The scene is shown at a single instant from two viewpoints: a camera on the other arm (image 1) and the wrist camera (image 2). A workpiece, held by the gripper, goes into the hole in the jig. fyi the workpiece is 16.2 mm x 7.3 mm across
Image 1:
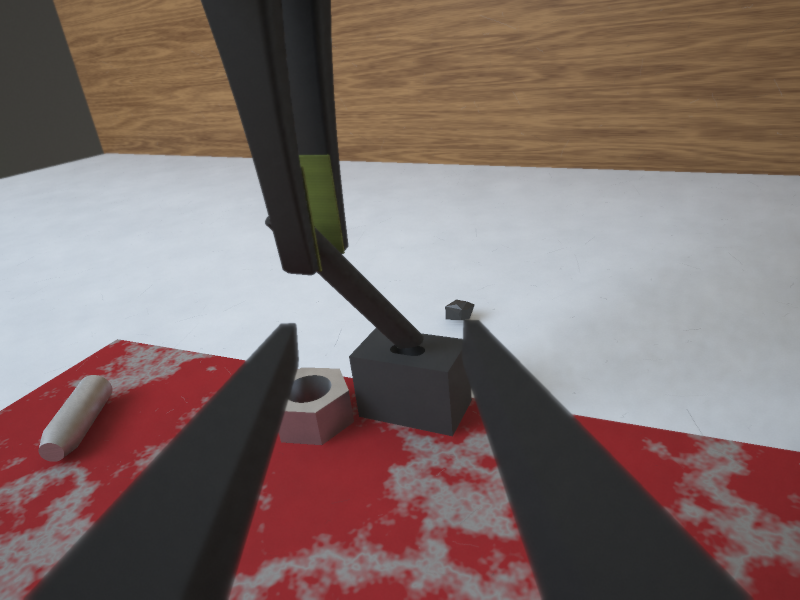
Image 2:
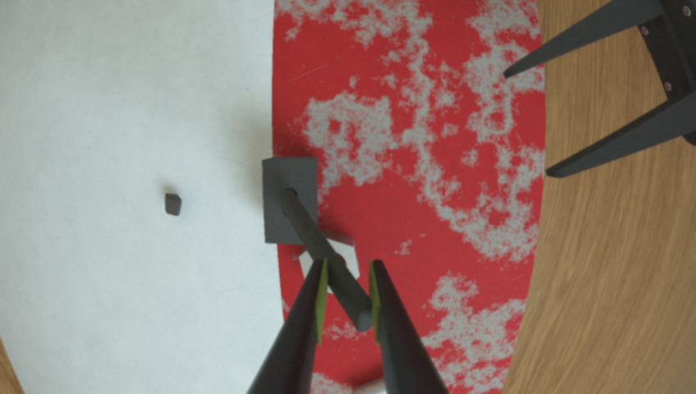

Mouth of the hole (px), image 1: (407, 349)
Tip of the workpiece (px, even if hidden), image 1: (410, 341)
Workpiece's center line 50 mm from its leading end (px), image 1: (348, 281)
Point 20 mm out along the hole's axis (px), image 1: (403, 314)
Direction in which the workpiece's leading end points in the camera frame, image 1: [0.56, 0.58, 0.59]
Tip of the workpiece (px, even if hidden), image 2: (288, 201)
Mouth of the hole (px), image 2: (290, 203)
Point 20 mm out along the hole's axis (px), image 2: (283, 210)
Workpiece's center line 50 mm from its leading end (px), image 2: (320, 251)
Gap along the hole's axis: 4.7 mm
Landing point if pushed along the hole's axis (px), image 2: (289, 199)
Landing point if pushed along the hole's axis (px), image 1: (411, 350)
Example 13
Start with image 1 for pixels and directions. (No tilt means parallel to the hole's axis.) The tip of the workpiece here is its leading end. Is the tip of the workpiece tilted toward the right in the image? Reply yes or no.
yes
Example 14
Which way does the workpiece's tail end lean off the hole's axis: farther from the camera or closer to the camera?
Closer
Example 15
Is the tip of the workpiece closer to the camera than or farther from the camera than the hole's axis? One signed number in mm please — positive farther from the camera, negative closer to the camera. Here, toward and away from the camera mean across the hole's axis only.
-0.7
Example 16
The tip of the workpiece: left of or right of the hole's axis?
Right
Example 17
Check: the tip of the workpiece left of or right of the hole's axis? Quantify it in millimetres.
Right, 2.0 mm
